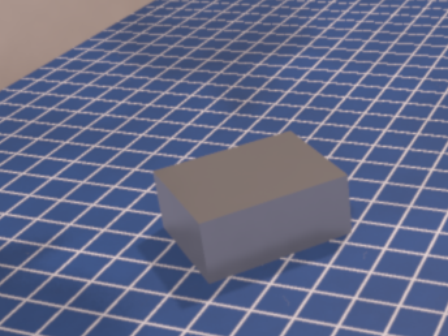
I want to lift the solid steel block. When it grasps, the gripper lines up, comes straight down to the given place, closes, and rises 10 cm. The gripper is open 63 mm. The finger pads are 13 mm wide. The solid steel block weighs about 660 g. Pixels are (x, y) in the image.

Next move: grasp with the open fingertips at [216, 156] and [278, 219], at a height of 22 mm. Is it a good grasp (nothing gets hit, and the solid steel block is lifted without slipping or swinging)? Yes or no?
Yes
